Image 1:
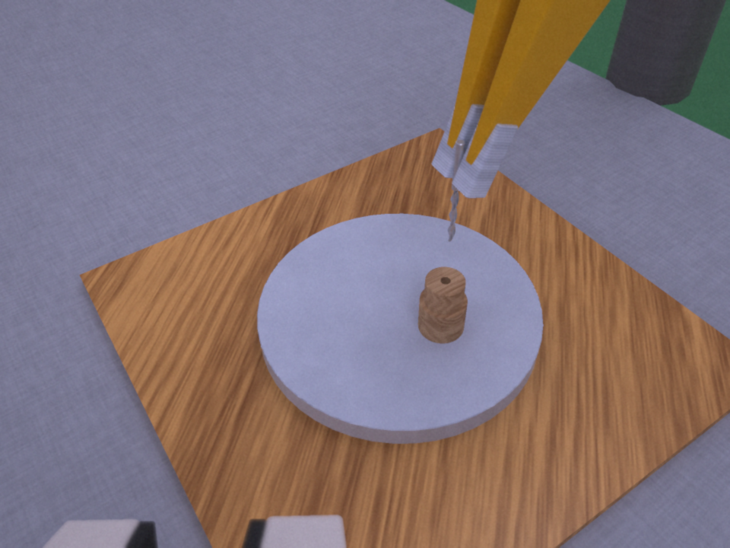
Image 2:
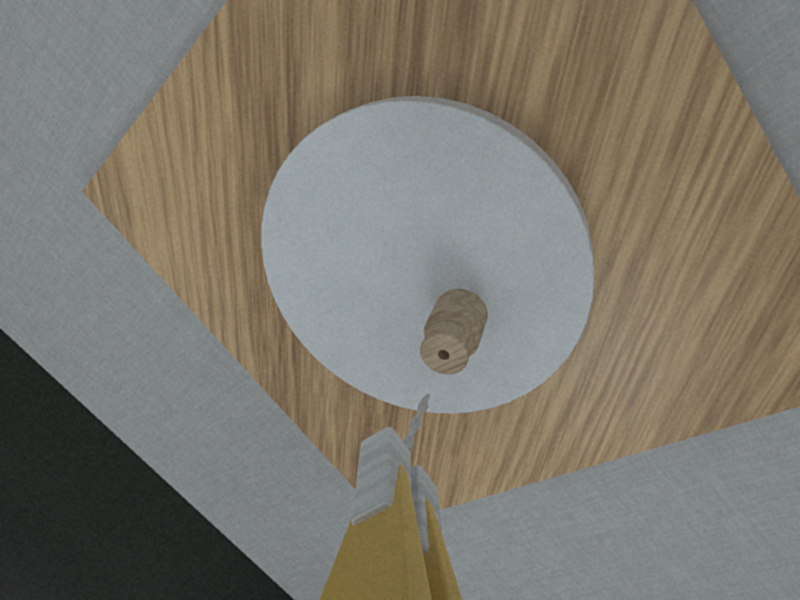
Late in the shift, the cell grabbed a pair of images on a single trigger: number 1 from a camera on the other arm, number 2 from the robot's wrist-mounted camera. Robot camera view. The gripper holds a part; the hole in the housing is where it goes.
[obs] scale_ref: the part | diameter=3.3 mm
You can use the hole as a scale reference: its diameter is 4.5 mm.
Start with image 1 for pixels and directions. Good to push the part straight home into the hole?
Yes. It's lined up and straight, so push it straight in.
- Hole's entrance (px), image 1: x=445, y=280
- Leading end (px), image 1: x=450, y=239
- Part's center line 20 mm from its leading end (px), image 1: x=454, y=202
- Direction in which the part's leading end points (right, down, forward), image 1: [0.02, 0.70, 0.72]
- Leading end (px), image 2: x=427, y=397
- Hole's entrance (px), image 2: x=443, y=355
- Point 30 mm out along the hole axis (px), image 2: x=421, y=408
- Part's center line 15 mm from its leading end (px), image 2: x=414, y=428
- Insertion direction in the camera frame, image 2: [0.30, -0.48, 0.83]
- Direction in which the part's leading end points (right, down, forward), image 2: [0.30, -0.48, 0.82]
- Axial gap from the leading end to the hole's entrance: 24.7 mm
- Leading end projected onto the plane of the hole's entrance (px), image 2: x=444, y=354
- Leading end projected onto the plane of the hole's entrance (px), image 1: x=446, y=279
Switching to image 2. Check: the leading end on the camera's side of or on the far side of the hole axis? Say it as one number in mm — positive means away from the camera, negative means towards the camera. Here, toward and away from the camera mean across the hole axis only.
-0.5
